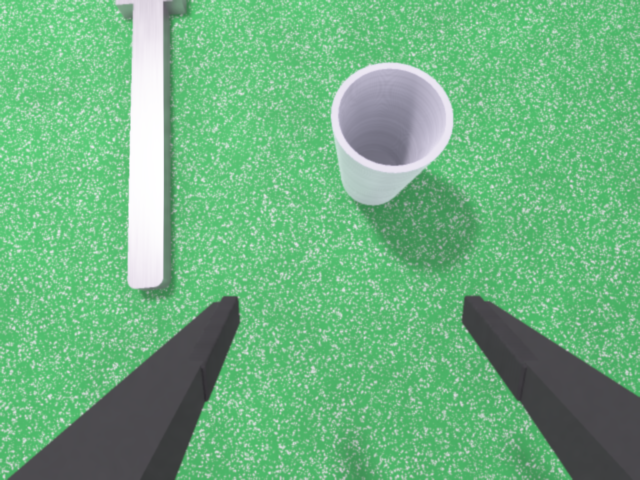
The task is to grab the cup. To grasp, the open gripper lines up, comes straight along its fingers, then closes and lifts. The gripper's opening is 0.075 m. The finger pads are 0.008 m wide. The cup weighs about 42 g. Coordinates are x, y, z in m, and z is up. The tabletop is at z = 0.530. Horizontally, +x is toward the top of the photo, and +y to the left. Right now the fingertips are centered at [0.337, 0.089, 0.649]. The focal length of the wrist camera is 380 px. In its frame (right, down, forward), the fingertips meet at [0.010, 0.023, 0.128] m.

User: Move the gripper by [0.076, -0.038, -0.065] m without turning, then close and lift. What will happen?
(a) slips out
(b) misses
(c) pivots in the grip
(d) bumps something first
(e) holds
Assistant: a
